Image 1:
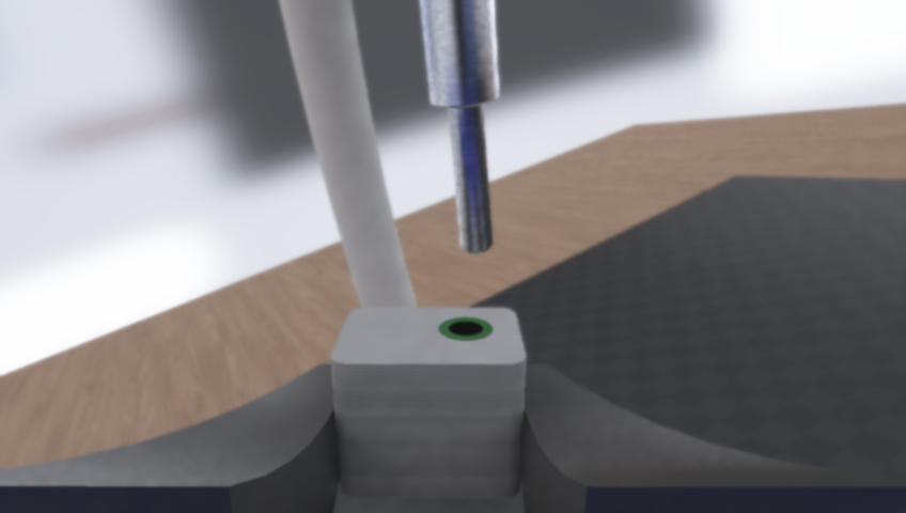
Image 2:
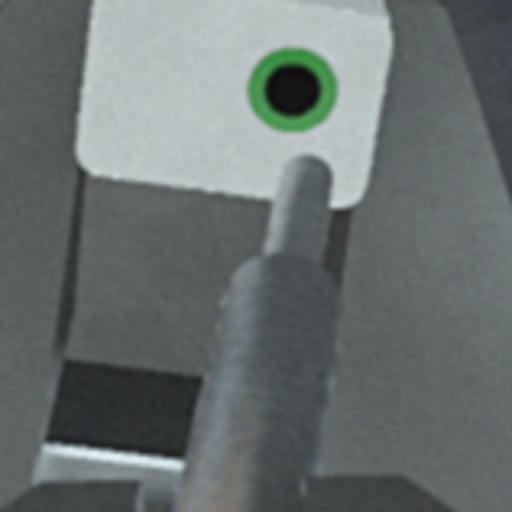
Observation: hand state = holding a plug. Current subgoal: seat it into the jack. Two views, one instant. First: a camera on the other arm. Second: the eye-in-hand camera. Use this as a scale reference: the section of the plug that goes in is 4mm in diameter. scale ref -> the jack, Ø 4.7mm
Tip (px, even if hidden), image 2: (307, 174)
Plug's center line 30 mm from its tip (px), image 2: (263, 415)
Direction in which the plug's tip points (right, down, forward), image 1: [0.09, 0.91, 0.41]
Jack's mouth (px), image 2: (292, 90)
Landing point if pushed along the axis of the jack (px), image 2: (304, 119)
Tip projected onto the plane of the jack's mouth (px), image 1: (476, 336)
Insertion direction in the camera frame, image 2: [0.00, -0.33, 0.94]
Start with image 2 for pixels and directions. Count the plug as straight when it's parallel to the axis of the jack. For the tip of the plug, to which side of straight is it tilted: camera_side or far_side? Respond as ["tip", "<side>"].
["tip", "camera_side"]
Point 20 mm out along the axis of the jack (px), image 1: (467, 179)
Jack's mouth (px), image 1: (465, 328)
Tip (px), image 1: (477, 249)
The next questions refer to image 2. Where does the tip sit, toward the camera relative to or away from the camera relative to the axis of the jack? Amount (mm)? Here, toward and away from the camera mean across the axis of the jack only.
Away, 2.5 mm
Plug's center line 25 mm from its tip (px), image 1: (459, 30)
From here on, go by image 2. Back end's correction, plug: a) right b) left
a
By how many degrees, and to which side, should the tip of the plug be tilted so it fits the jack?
7° to the left
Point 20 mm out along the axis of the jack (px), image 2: (297, 186)
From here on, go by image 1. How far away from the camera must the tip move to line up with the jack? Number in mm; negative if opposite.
+2.2
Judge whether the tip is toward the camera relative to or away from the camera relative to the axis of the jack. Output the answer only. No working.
Toward
